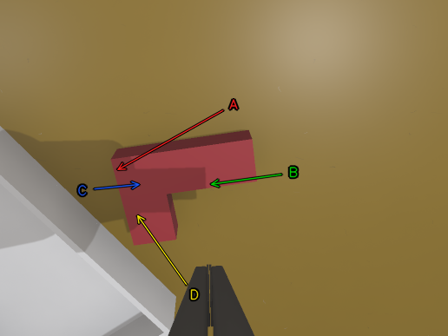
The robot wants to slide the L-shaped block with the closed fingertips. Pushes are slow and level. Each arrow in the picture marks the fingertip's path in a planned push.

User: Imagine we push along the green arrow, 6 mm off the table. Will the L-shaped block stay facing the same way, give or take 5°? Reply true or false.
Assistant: true
